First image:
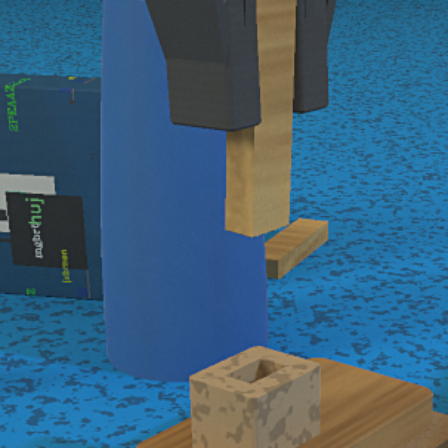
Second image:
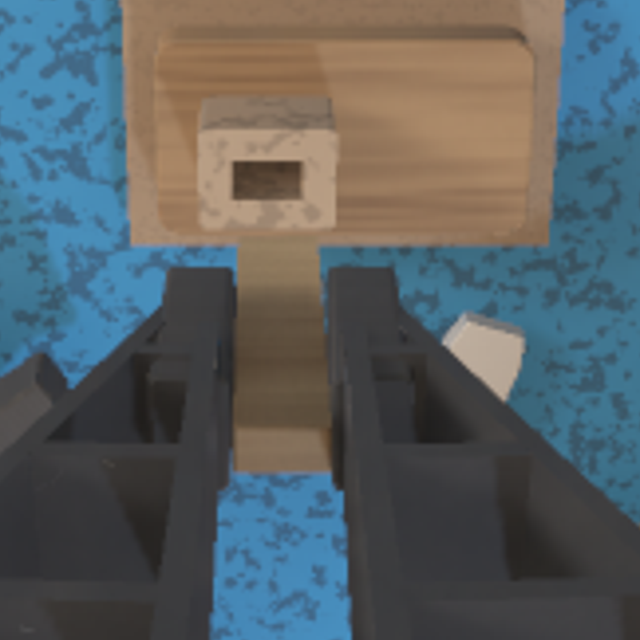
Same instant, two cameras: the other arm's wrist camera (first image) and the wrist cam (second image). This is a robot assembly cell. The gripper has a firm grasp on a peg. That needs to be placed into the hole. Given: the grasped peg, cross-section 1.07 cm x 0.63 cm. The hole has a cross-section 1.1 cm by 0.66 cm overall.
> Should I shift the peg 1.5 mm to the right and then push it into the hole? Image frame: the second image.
Not yet. That move goes the wrong way. Tilt the peg's tail end 2° nearer to the camera, pivoting on its tip. Shift the peg 1.5 mm to the left. Then guide it straight in.
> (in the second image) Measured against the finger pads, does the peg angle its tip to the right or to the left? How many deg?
1° left
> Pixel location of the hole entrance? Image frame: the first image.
[255, 370]
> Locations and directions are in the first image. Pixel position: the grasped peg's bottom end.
[257, 228]
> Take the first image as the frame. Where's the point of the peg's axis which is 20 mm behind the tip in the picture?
[259, 118]
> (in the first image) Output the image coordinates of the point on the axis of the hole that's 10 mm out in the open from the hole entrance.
[255, 322]
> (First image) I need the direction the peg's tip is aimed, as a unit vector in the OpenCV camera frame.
[-0.06, 0.89, 0.45]
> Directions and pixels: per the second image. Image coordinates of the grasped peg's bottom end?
[277, 256]
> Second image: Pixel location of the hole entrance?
[267, 180]
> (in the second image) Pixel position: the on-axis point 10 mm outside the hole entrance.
[267, 205]
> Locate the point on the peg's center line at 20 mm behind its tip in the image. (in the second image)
[279, 330]
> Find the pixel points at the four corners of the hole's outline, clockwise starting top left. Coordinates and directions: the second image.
[231, 160], [303, 160], [303, 199], [231, 200]
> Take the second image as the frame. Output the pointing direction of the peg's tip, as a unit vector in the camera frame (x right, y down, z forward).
[-0.01, -0.40, 0.92]
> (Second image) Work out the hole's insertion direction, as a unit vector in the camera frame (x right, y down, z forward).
[-0.01, -0.36, 0.93]
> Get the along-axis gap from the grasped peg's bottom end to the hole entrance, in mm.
28.0
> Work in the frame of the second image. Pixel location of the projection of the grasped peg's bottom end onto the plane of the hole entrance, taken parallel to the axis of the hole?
[277, 179]
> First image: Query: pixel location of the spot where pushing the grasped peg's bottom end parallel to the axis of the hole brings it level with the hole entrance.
[260, 368]
